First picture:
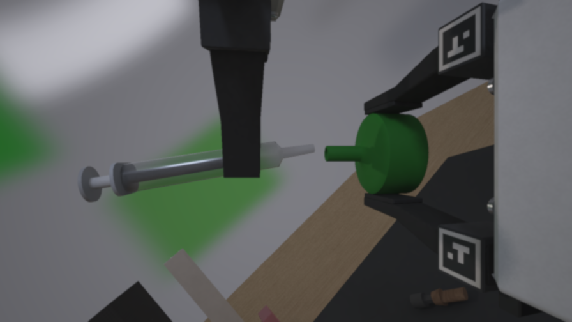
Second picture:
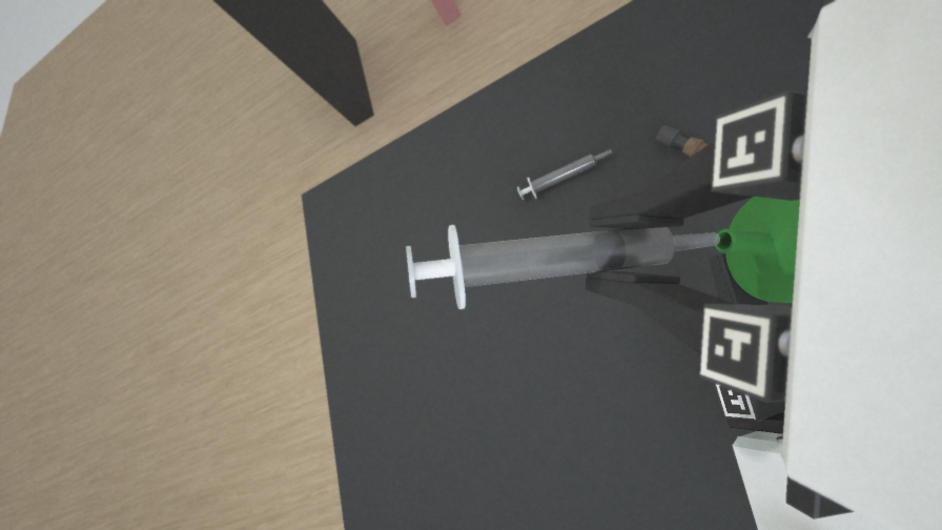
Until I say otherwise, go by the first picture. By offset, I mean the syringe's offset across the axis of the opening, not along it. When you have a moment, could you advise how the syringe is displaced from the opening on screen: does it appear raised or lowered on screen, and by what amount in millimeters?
Raised, 3.1 mm

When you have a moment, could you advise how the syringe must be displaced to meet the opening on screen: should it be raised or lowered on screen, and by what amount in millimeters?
Lowered, 3.1 mm

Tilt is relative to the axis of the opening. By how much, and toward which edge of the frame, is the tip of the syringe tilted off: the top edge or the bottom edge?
9.1° toward the top edge

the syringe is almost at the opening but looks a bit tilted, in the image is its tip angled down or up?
its tip is angled up.

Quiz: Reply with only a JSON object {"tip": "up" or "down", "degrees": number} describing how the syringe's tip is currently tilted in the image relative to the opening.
{"tip": "up", "degrees": 9.1}

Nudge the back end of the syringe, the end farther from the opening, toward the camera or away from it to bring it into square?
Away from it
